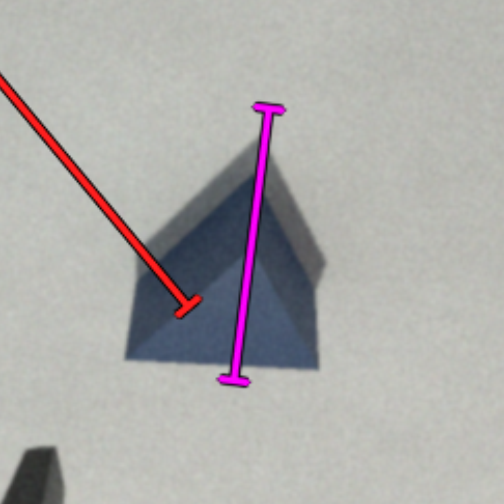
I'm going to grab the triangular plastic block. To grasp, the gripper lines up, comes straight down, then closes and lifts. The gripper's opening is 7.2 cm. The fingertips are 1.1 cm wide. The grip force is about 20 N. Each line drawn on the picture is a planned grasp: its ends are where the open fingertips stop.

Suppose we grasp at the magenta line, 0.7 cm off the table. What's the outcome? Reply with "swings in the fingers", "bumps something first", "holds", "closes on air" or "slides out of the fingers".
holds
